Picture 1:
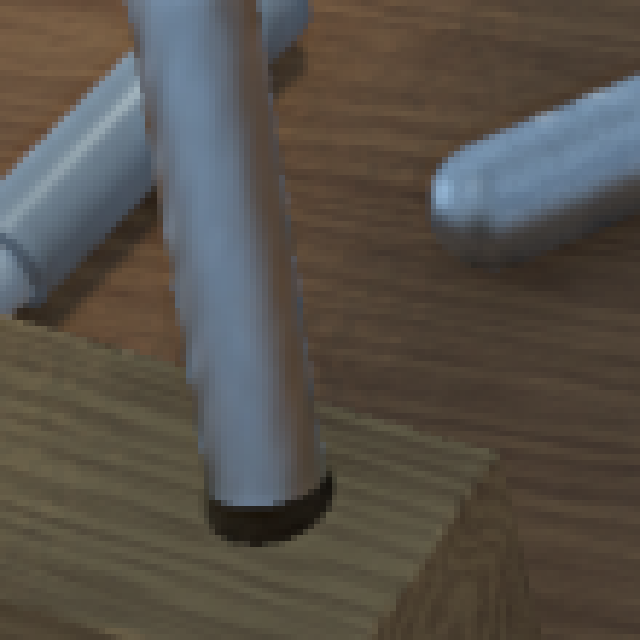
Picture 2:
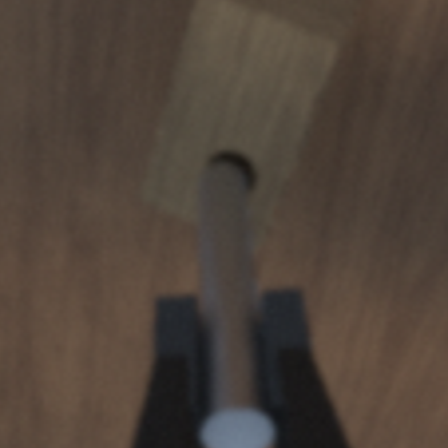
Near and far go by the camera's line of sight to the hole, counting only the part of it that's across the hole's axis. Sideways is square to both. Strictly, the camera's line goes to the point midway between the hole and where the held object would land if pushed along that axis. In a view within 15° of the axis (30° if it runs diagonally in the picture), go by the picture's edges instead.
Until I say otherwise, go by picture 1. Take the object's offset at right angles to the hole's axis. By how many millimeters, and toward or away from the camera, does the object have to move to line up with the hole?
1.5 mm away from the camera.

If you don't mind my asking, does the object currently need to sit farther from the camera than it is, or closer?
farther

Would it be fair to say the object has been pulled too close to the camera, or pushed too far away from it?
pulled

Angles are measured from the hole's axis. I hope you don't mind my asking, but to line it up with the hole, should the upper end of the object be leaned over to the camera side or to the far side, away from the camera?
Camera side

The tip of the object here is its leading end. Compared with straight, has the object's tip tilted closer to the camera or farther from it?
Closer to the camera.

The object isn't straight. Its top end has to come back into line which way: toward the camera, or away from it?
toward

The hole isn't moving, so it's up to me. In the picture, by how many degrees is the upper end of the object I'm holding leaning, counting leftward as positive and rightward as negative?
-7.7°
